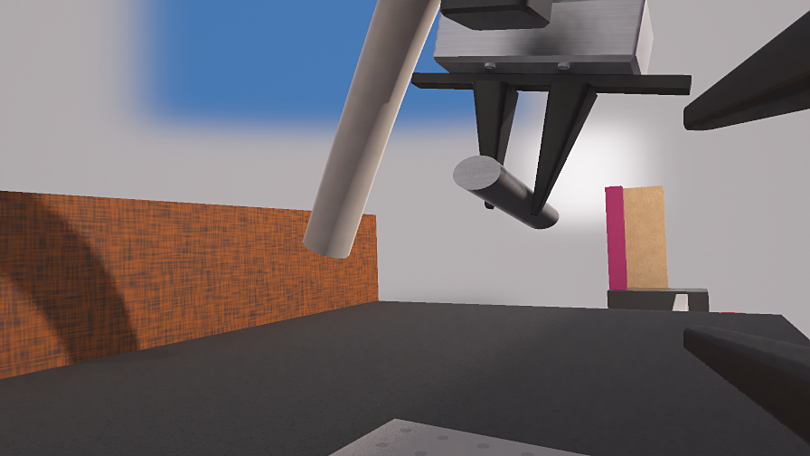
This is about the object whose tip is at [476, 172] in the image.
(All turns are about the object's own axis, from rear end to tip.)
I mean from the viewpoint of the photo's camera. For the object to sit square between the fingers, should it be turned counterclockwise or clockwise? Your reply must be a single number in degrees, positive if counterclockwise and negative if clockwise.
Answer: -11.8
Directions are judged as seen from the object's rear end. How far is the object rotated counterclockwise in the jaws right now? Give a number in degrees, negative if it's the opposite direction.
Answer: -11.8
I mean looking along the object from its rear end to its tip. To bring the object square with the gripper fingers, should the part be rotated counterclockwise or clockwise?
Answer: Counterclockwise
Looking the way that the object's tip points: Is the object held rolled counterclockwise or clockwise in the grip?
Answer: Clockwise
